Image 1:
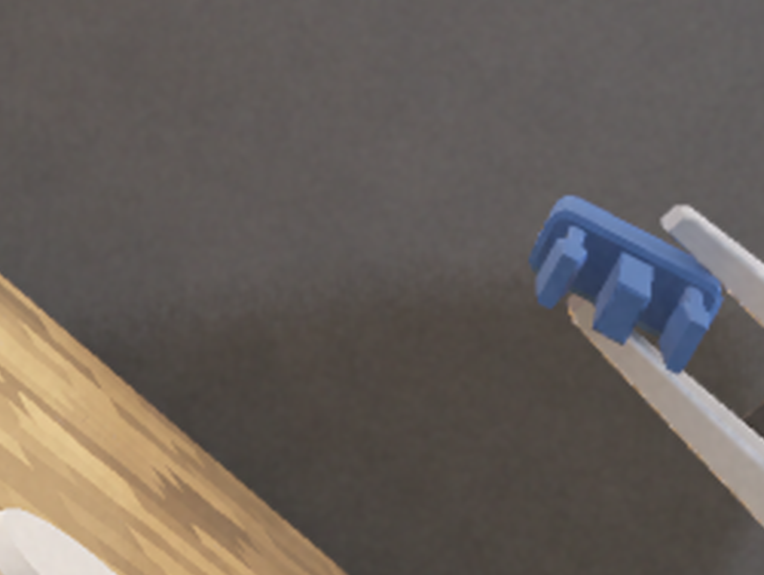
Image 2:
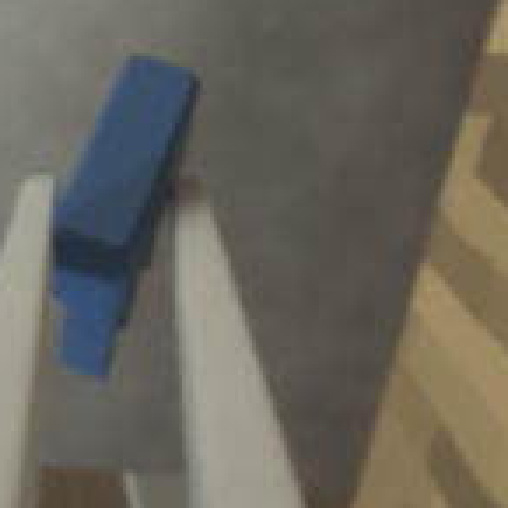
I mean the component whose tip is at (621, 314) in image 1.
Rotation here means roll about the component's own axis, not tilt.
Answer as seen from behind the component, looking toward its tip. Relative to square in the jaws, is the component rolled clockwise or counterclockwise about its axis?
clockwise
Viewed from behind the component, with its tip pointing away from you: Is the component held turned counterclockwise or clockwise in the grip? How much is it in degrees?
20° clockwise
